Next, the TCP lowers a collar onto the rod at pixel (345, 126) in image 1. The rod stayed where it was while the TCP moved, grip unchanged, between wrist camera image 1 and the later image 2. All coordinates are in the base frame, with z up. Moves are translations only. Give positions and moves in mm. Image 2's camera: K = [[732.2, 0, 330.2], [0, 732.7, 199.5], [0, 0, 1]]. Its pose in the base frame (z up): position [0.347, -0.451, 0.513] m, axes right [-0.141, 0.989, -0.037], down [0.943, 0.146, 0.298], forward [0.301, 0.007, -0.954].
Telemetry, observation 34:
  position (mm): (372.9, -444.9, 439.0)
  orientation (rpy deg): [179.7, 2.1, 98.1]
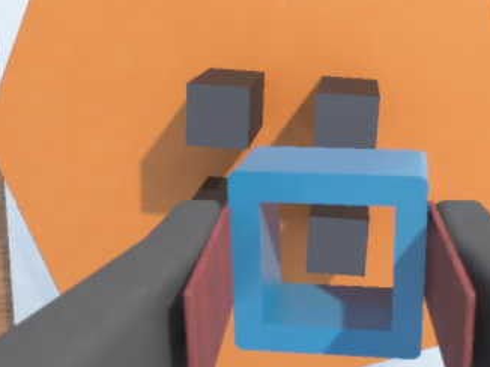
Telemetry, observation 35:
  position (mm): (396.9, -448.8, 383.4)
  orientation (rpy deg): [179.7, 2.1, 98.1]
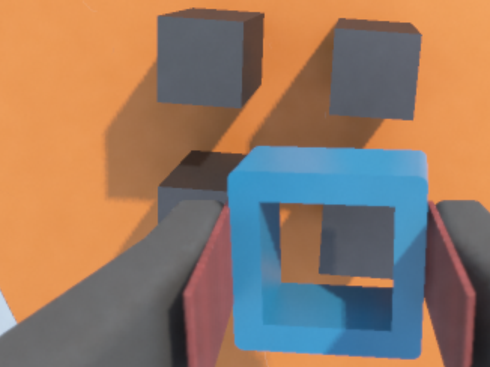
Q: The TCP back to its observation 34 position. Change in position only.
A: (-24.0, 3.9, 55.6)
